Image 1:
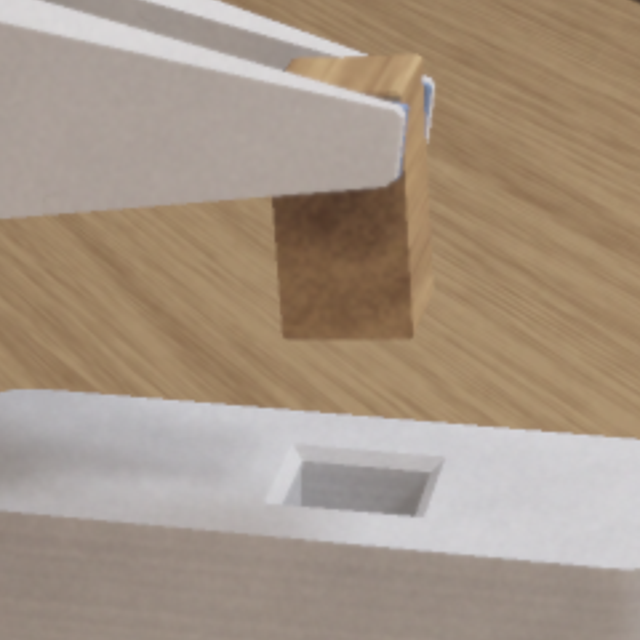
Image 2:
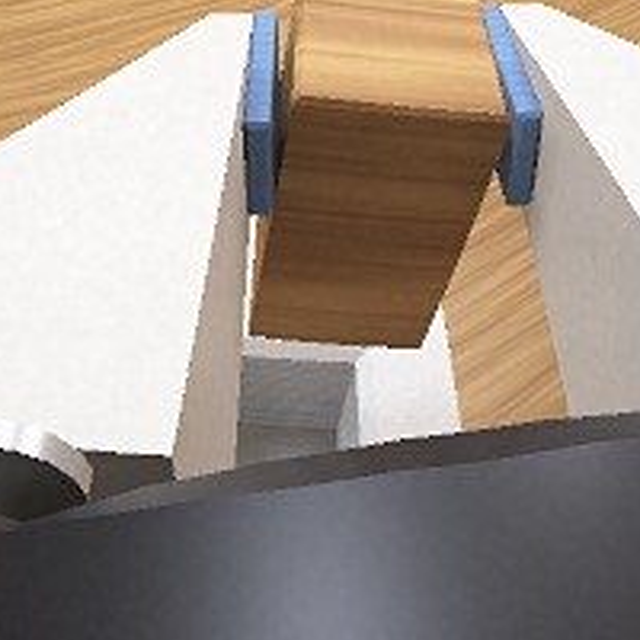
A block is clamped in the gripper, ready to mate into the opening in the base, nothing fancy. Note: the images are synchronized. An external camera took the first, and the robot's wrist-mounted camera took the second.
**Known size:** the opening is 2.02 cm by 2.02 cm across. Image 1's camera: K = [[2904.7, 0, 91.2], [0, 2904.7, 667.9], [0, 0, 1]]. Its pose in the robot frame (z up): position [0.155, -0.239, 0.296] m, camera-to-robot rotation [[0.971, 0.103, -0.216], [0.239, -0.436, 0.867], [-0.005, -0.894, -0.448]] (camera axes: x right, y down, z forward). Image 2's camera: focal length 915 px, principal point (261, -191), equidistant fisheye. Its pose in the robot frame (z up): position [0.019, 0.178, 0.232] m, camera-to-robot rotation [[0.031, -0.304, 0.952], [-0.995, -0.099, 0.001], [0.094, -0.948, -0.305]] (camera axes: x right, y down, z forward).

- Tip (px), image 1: (359, 317)
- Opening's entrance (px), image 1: (356, 479)
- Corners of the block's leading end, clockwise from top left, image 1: (310, 296), (429, 295), (410, 339), (287, 339)
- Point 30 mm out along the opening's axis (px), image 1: (363, 292)
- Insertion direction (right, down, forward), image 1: [0.01, 0.89, 0.45]
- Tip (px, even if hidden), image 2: (333, 281)
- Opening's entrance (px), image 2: (287, 405)
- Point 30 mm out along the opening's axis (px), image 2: (316, 262)
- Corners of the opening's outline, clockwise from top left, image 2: (217, 345), (357, 354), (364, 468), (207, 459)
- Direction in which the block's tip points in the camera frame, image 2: [-0.12, 0.91, 0.39]
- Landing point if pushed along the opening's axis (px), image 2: (305, 407)
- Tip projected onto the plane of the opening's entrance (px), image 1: (352, 485)
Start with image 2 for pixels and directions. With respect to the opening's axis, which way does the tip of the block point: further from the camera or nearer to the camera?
Further
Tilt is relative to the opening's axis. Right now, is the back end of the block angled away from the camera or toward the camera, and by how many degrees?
Toward the camera, 5 degrees
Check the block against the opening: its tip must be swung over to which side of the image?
Right
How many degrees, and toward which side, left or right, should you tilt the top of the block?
2 degrees, left
